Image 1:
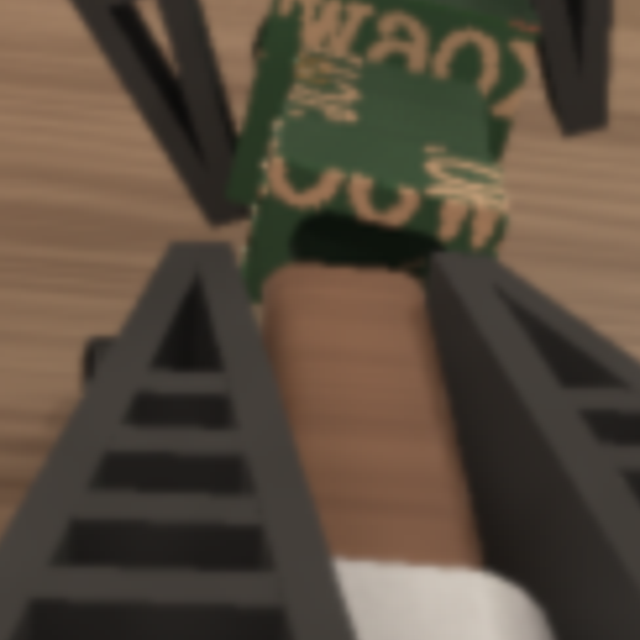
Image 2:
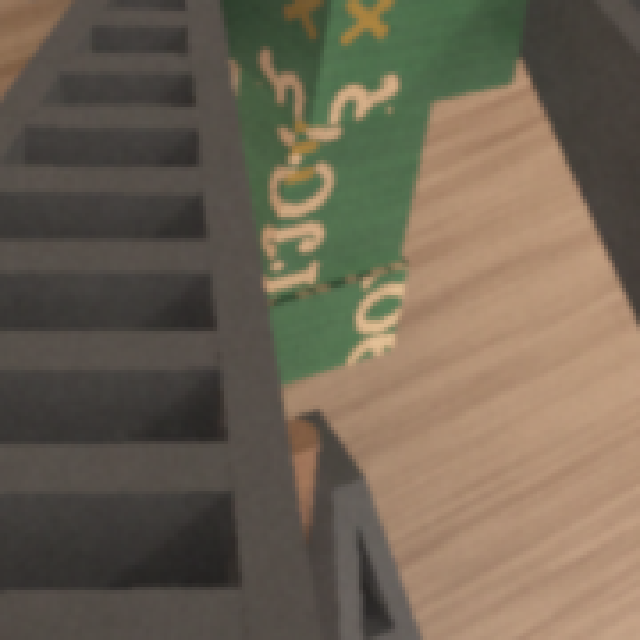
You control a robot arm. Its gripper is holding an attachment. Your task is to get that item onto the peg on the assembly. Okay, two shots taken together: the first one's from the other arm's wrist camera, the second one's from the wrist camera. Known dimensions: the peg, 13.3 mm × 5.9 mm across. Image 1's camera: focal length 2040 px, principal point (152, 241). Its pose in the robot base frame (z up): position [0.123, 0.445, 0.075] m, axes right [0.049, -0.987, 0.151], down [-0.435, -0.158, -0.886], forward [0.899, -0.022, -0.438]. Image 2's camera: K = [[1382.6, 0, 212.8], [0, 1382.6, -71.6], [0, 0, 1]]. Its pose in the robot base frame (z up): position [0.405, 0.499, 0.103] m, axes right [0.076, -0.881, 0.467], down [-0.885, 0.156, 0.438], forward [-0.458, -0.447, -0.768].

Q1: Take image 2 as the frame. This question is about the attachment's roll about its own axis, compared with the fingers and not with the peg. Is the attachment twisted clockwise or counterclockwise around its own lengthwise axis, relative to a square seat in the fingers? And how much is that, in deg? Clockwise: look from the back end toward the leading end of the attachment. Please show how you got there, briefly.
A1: Across its leading end, its midline runs from (219, 361) to (361, 317)
Square in the fingers, that would run from (207, 333) to (377, 343)
So it's rolled about 28° counterclockwise
Answer: counterclockwise, 28°
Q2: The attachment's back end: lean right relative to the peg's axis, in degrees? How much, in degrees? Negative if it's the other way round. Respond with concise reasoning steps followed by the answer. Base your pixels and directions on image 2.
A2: Leading end at (292, 338)
30 mm back along its center line: (329, 127)
If it were straight, that would be at (310, 130)
The difference has a component of 19.3 px right
At about 8.74 px/mm, that's 19.3 / 8.74 = 2.2 mm
Its back end leans asin(2.2 / 30) = 4° that way, so its leading end points left
Answer: 4
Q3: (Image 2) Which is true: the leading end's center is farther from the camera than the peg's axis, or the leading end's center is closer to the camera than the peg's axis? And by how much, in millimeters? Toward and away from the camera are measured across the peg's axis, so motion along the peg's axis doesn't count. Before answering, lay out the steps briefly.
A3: Image 2: leading end at (292, 338), peg at (268, 443)
Image 1: leading end at (369, 257), peg at (343, 302)
Let g be the gap along the axis, d the offset away from image 2's camera, and s the offset to the right in image 2
s ≈ 2.0 mm
In image 2 it looks 12.3 mm out along the axis: 0.72 g + 0.69 d - 0.01 s = 12.3
In image 1 it looks 3.5 mm out along the axis: 0.4 g - 0.88 d + 0.26 s = 3.5
Solving: g = 14.2 mm, d = 3.1 mm
Answer: farther, 3.1 mm
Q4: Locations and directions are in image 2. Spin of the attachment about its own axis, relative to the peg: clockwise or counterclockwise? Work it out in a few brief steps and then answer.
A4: Across its leading end, its midline runs from (219, 361) to (361, 317)
Matched to the peg, that would run from (214, 353) to (367, 324)
So it's rolled about 8° counterclockwise
Answer: counterclockwise
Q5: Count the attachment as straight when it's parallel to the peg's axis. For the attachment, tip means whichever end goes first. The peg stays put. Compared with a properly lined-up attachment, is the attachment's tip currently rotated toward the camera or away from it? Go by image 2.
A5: The tip is rotated 2° toward the camera.
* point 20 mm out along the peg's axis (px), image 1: (332, 213)
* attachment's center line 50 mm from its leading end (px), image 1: (380, 88)
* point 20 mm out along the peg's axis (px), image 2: (278, 315)
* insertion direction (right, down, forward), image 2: [-0.04, 0.91, 0.40]
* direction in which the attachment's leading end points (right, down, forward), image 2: [-0.12, 0.92, 0.37]
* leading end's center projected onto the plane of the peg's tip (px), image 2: (285, 427)
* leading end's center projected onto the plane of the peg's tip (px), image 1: (380, 324)
